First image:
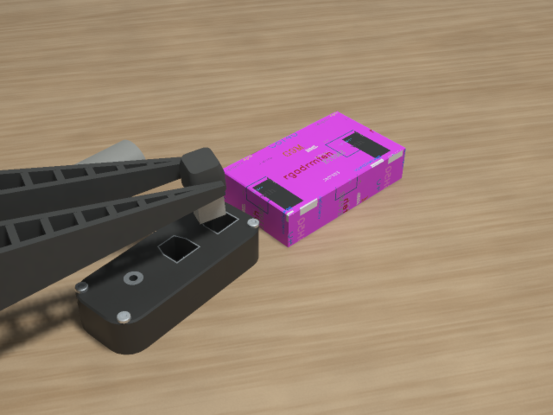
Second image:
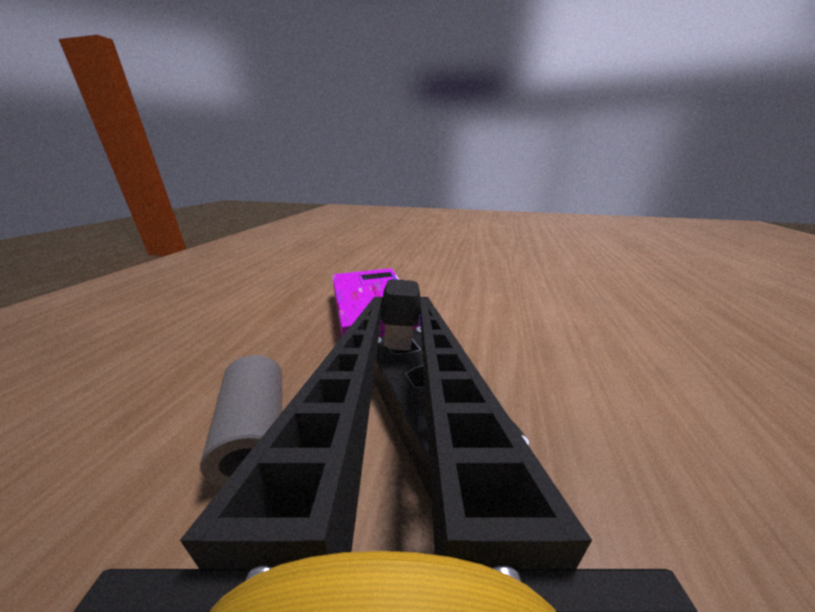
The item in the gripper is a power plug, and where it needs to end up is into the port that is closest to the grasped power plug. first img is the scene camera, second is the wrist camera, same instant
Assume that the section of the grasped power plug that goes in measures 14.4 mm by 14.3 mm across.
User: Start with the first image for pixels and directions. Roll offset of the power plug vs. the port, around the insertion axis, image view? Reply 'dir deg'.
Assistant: cw 23
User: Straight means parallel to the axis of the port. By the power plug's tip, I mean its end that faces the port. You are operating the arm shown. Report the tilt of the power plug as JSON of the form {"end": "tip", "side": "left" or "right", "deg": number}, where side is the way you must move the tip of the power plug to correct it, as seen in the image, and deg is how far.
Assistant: {"end": "tip", "side": "left", "deg": 4}
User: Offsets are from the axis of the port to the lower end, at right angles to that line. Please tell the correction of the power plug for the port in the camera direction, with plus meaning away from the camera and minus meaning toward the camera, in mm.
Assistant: -1.1 mm
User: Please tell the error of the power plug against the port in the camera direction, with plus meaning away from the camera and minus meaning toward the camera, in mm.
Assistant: +1.1 mm
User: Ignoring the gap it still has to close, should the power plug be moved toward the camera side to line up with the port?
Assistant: Yes
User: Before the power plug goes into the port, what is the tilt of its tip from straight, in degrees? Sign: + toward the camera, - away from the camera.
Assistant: -7°
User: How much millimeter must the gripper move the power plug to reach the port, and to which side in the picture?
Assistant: 4.6 mm to the right
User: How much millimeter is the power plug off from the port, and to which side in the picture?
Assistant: 4.6 mm to the left
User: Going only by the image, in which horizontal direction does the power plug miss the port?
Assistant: Leftward
